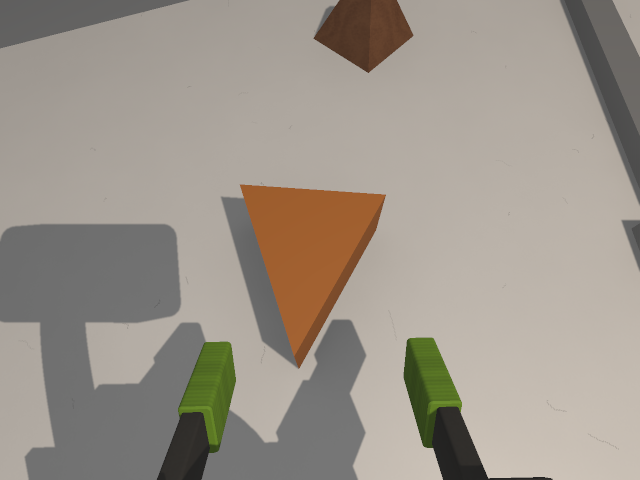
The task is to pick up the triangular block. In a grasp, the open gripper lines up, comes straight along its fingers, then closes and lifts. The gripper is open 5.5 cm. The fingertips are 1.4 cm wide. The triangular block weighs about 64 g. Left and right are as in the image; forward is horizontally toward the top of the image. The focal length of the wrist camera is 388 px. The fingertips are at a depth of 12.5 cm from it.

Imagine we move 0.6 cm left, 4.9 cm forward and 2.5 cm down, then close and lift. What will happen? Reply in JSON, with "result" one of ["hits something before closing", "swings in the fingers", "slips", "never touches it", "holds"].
{"result": "holds"}

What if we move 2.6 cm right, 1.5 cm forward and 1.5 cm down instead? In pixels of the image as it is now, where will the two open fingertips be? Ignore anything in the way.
(316, 326) and (462, 323)

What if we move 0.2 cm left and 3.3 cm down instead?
(245, 374) and (383, 371)
